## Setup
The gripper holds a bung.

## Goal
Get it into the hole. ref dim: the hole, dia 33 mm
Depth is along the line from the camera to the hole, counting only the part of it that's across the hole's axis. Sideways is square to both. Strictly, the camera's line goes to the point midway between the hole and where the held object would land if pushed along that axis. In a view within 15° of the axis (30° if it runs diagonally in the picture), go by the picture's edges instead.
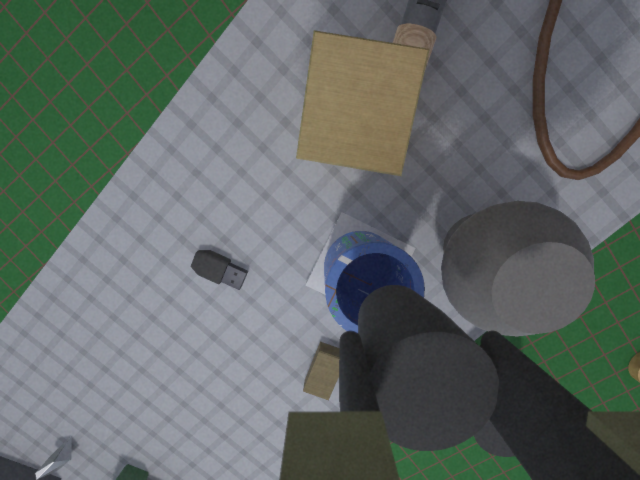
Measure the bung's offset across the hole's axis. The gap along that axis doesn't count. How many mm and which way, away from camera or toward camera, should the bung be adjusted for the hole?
9.2 mm toward the camera.
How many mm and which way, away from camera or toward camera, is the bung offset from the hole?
9.2 mm away from the camera.
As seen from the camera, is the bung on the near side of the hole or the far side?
far
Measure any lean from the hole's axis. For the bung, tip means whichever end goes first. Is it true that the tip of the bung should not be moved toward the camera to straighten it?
Yes
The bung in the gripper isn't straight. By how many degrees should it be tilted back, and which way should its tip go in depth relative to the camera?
4°, tip away from the camera
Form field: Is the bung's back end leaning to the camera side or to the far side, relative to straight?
The back end leans 4° to the far side.
